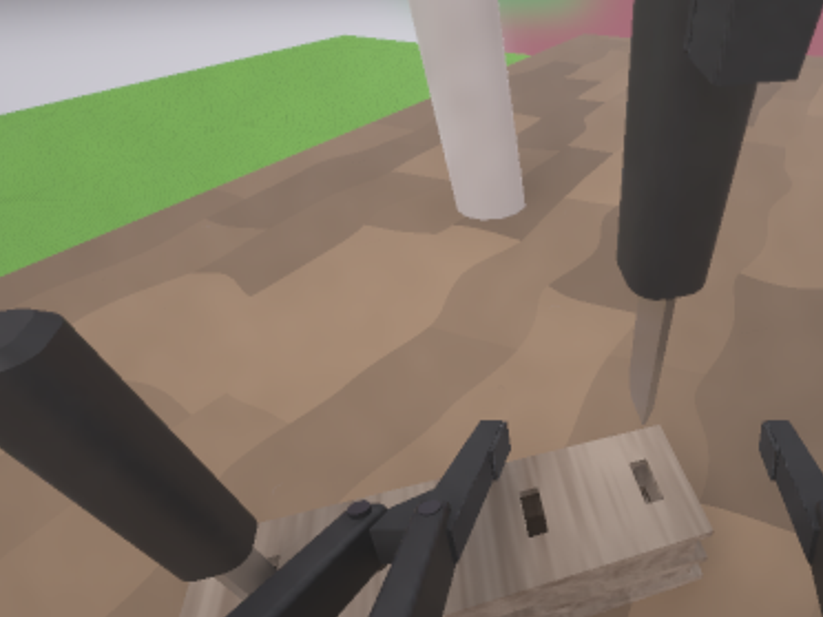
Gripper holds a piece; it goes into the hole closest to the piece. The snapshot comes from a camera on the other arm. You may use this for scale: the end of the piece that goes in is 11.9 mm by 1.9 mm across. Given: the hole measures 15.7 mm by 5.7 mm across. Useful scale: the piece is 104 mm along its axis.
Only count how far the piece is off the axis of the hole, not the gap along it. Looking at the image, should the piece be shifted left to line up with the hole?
No
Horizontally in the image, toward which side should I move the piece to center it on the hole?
The right.
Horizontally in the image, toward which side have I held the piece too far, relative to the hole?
The left.
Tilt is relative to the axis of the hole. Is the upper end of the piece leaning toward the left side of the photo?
No
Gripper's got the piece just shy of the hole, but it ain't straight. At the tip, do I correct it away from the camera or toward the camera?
Toward
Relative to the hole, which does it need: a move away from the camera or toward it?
away
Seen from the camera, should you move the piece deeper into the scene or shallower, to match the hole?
Deeper
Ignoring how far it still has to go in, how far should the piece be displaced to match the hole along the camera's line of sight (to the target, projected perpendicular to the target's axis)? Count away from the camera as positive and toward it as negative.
+1.5 mm
